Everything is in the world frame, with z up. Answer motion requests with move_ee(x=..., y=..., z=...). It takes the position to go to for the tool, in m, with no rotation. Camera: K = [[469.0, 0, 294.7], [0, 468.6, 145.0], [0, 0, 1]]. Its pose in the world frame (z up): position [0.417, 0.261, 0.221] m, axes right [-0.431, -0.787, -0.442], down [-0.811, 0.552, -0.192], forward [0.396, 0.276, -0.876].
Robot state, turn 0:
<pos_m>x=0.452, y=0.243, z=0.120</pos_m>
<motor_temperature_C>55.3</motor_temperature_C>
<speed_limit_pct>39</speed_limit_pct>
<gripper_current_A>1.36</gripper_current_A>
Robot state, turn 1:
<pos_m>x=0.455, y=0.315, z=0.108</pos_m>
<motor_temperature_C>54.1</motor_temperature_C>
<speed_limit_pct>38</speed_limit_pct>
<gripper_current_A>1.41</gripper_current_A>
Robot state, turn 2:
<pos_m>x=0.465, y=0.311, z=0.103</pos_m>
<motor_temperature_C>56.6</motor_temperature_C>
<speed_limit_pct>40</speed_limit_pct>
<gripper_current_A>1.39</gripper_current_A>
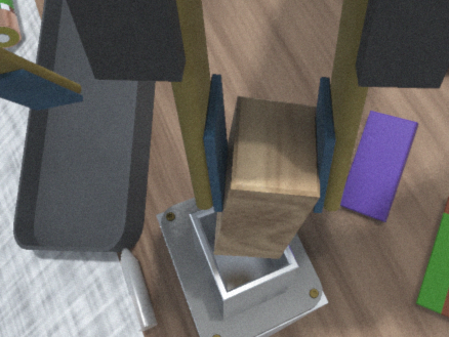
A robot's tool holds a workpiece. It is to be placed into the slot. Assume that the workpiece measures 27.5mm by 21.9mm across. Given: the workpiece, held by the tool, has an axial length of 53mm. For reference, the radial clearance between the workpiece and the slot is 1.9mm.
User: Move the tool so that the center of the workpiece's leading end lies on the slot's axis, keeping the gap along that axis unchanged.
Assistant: move_ee(x=0.466, y=0.311, z=0.103)
